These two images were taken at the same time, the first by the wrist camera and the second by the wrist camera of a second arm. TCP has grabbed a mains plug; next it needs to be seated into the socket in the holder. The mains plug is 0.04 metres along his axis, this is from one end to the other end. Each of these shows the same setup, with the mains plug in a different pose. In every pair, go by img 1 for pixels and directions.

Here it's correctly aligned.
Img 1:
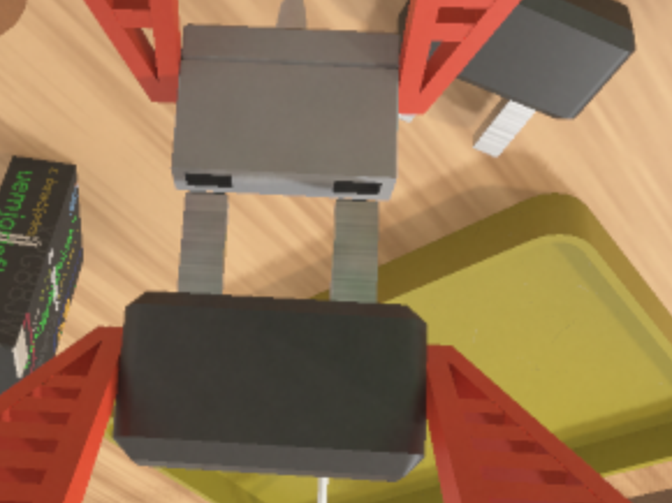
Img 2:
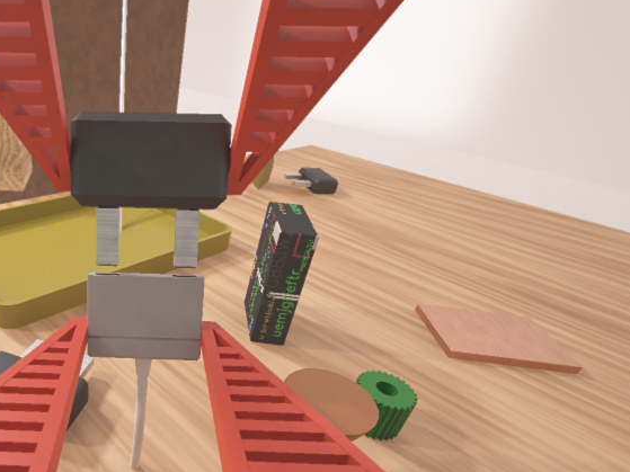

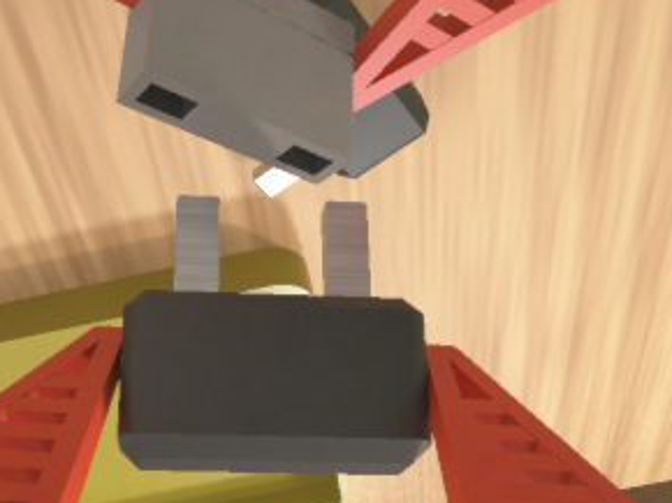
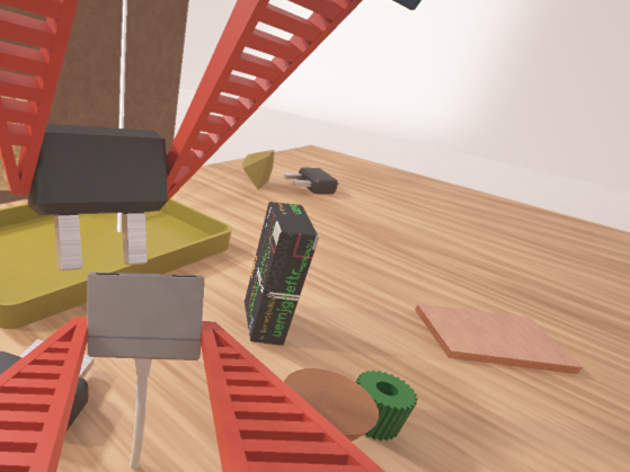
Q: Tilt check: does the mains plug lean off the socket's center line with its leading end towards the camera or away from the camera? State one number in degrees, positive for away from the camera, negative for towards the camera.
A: -2
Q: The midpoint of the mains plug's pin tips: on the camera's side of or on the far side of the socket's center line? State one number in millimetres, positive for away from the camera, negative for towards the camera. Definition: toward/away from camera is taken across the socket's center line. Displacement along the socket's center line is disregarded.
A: 16.4
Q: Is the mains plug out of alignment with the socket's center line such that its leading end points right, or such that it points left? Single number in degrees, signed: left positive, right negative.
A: 3
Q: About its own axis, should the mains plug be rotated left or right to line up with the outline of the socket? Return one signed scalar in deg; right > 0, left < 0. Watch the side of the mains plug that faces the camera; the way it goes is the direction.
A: 29
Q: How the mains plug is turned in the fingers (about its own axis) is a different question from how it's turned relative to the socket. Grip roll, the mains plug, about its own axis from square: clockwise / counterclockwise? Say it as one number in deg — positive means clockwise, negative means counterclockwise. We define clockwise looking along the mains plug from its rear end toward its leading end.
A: 5
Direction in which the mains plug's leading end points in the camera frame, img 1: [0.01, -0.94, 0.33]

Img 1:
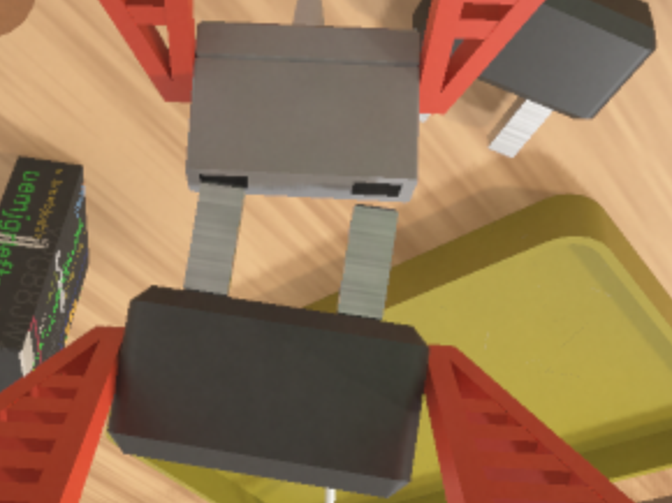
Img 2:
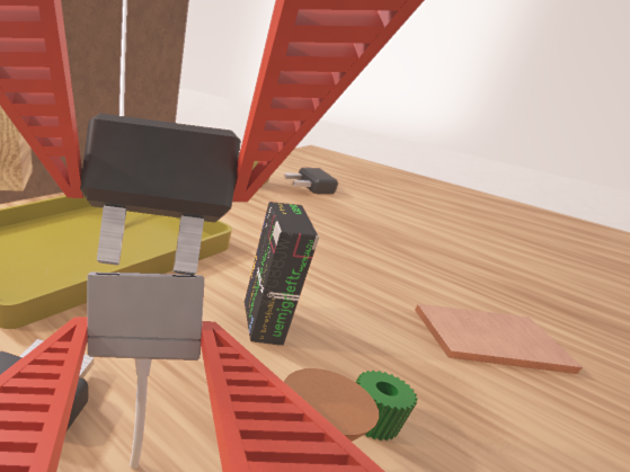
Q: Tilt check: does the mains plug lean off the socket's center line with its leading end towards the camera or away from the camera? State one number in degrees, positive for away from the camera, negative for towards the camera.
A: -9
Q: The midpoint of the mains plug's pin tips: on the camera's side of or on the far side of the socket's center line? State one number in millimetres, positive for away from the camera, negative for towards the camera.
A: -0.1
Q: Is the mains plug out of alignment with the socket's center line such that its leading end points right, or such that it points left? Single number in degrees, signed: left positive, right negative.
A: -6
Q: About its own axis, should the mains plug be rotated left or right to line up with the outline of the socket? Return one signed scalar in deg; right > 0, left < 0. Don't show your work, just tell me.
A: 0
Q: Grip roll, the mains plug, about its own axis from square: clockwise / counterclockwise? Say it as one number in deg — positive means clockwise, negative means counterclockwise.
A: 0
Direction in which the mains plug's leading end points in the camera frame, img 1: [0.16, -0.98, 0.08]

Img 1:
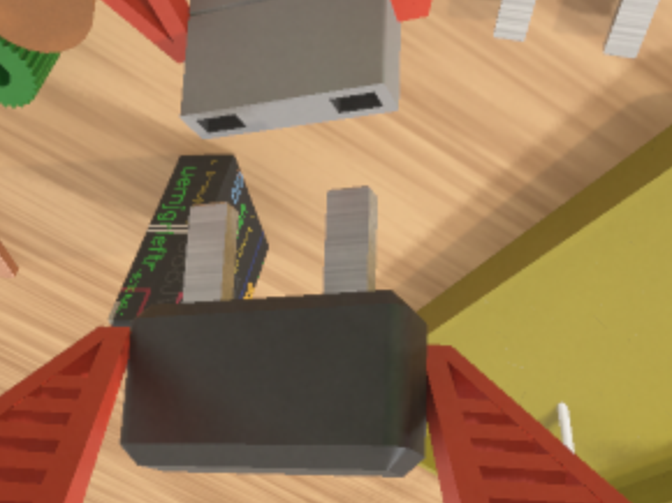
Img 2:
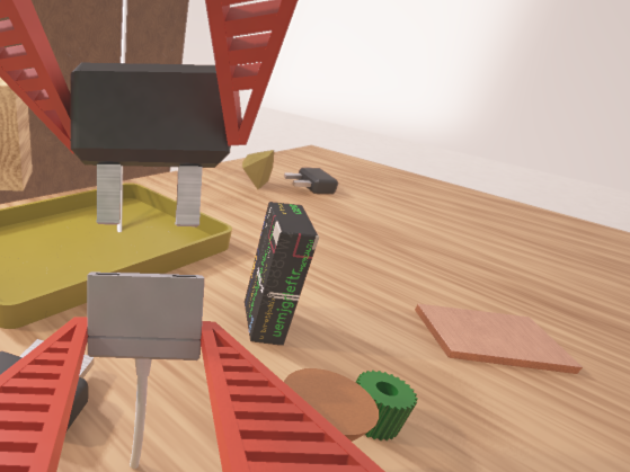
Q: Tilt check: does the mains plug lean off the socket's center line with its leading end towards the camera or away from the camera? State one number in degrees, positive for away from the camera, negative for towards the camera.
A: 0
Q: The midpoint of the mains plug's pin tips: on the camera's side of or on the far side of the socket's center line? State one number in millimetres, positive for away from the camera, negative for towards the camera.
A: 0.0
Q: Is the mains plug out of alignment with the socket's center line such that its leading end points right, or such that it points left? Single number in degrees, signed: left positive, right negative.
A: 0
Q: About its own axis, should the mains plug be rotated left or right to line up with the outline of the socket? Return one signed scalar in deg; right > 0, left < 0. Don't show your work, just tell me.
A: 0
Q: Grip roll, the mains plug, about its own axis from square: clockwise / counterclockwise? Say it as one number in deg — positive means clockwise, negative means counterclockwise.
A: -23
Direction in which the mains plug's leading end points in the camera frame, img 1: [0.06, -0.97, 0.24]
